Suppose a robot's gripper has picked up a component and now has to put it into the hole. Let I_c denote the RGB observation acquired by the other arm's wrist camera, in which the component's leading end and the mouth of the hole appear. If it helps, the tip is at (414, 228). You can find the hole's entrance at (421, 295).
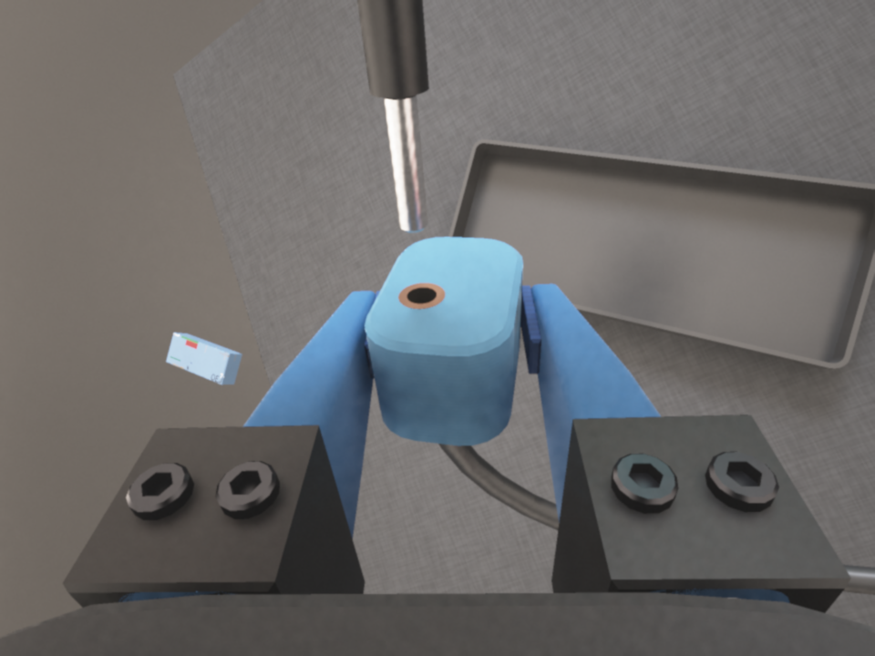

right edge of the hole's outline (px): (436, 294)
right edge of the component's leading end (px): (424, 227)
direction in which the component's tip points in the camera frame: [0.07, 0.80, 0.60]
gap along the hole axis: 11.4 mm
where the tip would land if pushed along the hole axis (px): (421, 296)
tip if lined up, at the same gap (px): (415, 227)
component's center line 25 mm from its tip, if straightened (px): (393, 22)
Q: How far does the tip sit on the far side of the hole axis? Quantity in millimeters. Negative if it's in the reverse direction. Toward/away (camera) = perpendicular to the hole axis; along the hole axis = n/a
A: -0.2
